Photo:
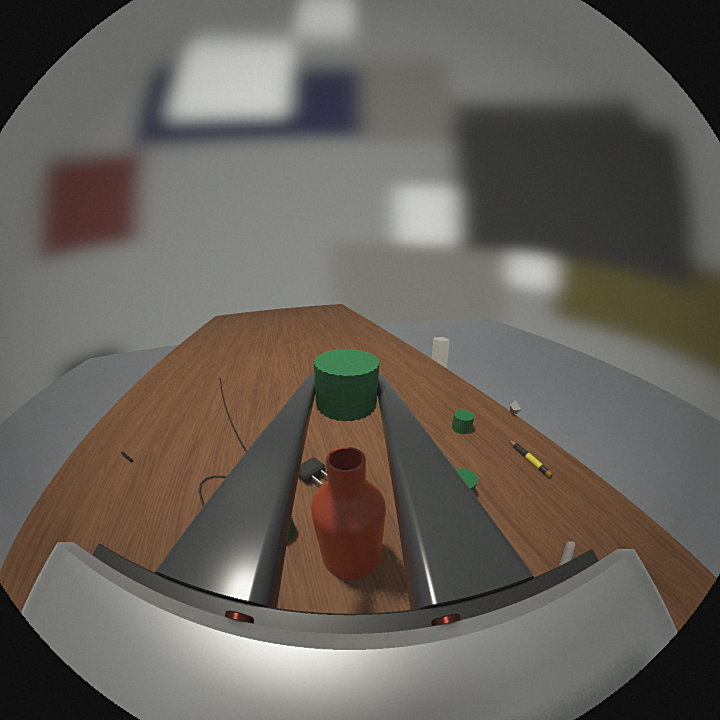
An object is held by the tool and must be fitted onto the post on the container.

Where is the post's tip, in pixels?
(345, 458)
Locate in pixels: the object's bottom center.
(346, 403)
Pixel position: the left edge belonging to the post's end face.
(326, 459)
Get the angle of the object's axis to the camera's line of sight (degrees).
57°
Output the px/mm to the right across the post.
1.8
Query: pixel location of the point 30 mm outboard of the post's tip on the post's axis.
(343, 414)
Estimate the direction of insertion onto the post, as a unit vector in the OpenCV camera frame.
[0.01, 0.94, 0.34]
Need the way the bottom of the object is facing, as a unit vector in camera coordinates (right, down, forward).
[-0.03, 0.92, 0.39]
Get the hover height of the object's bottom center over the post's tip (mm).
34.8 mm
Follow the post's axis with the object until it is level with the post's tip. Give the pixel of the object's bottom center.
(348, 455)
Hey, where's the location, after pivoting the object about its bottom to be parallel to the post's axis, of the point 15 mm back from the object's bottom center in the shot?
(345, 376)
